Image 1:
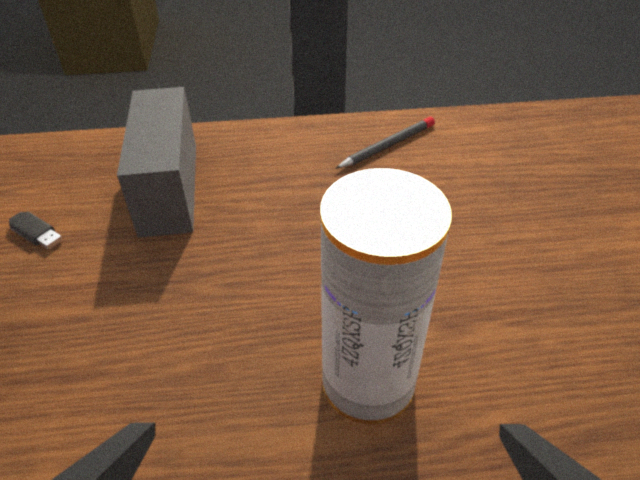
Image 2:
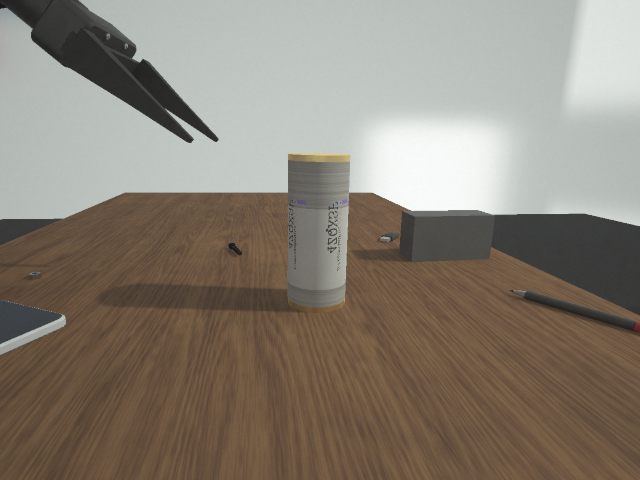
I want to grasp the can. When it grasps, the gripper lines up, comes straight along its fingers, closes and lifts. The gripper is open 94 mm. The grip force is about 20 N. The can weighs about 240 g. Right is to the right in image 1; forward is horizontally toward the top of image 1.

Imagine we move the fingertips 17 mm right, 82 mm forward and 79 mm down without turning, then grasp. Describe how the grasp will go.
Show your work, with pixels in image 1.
Open fingertips: (261, 344) and (459, 344)
Their height above the table: 64 mm
Way in: clear.
The fingers overlap it by 13 mm from their tips.
They meet a corner or a slope.
That's too steep for friction to hold.
Answer: It slips out as the fingers close.
